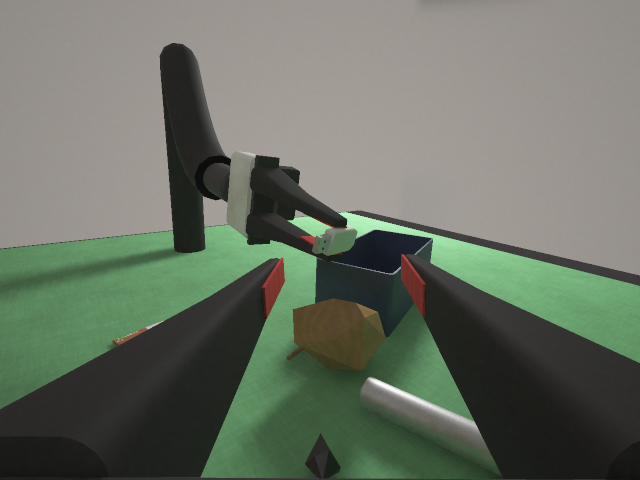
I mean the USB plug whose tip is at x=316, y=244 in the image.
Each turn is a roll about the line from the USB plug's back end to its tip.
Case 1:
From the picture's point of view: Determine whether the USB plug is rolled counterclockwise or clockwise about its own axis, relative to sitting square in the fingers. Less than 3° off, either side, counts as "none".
Clockwise
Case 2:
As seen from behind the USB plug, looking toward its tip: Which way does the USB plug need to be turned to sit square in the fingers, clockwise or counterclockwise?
Clockwise
